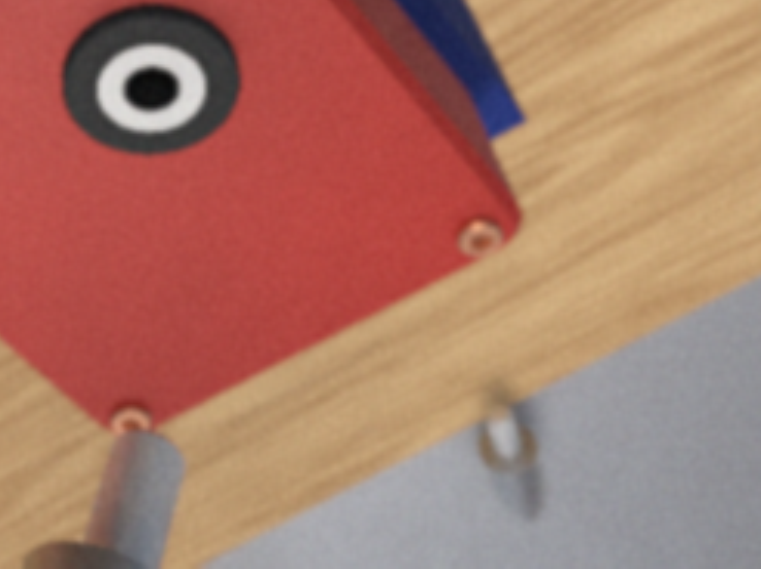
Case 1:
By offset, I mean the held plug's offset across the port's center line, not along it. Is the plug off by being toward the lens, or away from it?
Toward the lens, 2 mm.

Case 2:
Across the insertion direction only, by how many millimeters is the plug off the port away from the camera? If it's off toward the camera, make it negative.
-2 mm

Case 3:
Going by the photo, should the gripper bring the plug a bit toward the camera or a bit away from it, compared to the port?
A bit away from the camera, 2 mm.

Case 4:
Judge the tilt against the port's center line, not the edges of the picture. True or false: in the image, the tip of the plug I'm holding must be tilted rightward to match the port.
False

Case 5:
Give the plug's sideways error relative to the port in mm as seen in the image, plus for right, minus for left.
-3 mm
